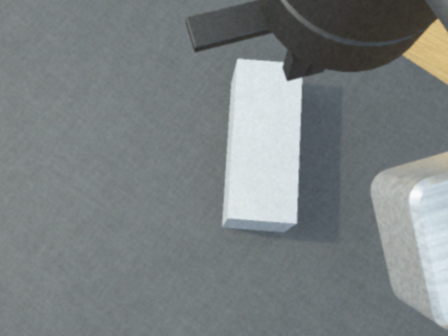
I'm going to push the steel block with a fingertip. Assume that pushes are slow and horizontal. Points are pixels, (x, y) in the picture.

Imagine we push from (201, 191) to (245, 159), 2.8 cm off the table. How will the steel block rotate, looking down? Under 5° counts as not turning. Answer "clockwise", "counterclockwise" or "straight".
counterclockwise
